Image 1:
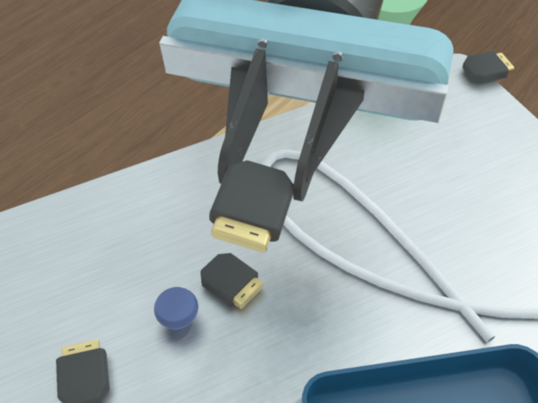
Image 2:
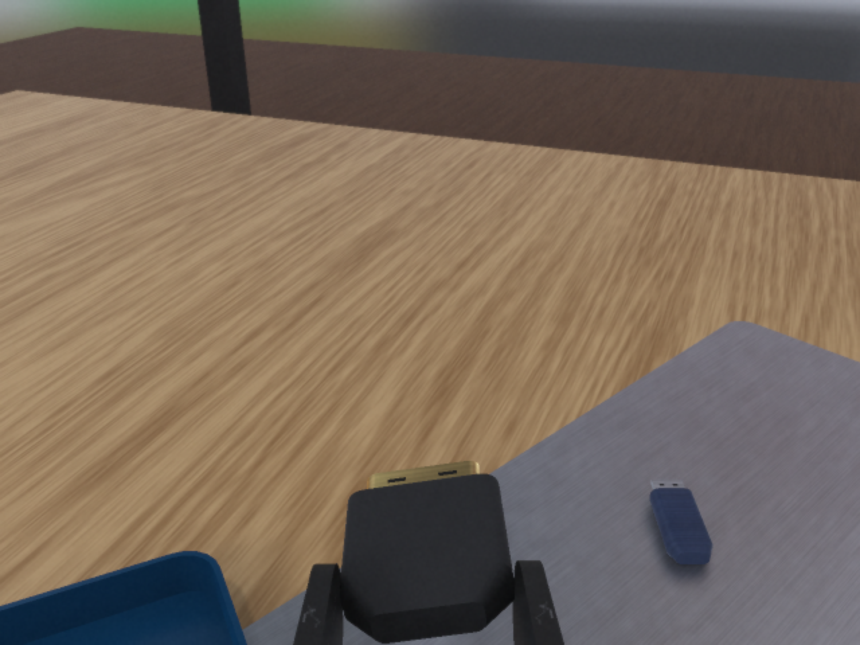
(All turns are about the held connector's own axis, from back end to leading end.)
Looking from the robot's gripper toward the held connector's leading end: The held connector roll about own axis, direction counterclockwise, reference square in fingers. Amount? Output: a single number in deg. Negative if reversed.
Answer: 8
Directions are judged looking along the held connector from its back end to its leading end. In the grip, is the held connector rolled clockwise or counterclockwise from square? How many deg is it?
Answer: Counterclockwise, 8°
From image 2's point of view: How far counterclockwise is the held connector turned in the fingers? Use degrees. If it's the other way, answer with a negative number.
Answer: 8
